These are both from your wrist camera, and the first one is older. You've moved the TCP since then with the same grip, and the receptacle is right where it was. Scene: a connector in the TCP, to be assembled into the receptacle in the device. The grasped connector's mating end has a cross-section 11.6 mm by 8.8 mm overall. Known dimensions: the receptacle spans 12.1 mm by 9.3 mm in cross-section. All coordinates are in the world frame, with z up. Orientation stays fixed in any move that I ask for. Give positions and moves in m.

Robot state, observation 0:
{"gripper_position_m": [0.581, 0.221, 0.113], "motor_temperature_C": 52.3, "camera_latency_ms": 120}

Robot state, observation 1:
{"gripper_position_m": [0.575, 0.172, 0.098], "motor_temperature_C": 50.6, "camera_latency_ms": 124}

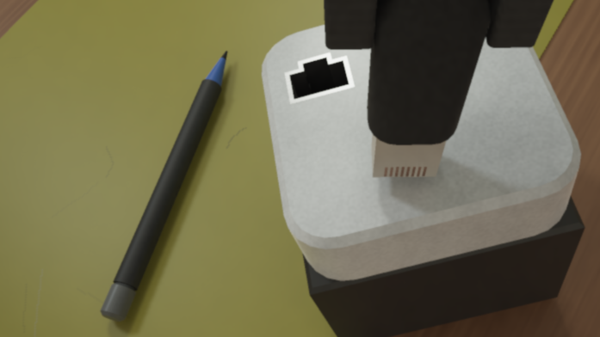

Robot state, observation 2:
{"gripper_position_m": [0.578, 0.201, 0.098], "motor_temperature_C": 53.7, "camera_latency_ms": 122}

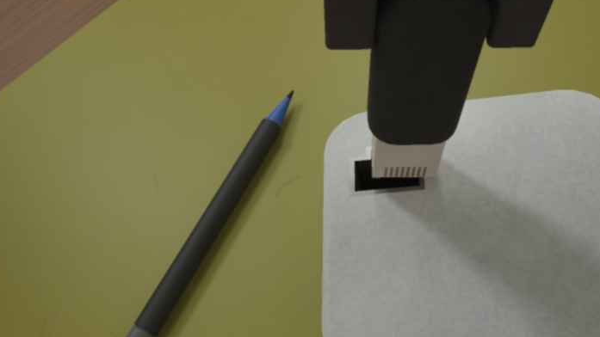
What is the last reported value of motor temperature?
53.7 C
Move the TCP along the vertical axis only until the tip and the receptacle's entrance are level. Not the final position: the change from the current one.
[0.000, 0.000, -0.002]
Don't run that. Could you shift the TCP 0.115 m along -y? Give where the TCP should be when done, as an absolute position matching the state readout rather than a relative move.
[0.578, 0.086, 0.098]
